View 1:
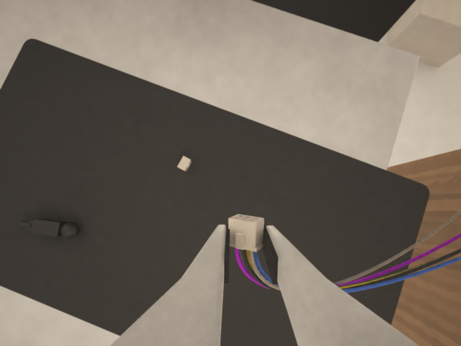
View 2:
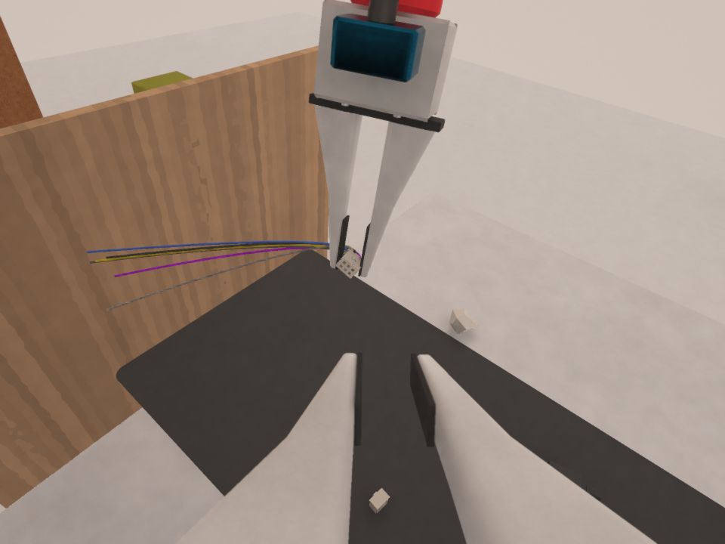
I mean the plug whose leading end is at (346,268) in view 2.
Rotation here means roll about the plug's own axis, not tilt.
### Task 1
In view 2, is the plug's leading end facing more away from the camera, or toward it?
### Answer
toward

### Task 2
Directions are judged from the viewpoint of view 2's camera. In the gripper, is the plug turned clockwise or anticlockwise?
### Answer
clockwise
